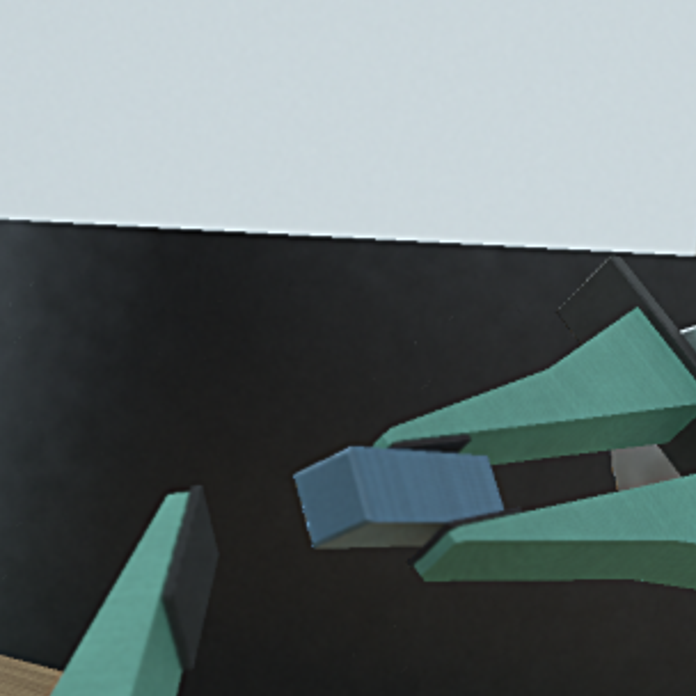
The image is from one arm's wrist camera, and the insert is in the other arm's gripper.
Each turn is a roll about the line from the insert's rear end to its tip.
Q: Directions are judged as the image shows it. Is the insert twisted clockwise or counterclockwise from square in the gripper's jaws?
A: clockwise
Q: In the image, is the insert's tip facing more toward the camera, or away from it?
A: toward
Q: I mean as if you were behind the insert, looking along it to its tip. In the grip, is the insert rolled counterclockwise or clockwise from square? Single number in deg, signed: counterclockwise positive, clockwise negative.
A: 17
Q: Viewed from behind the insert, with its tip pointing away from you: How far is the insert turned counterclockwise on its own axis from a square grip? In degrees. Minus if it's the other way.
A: 17
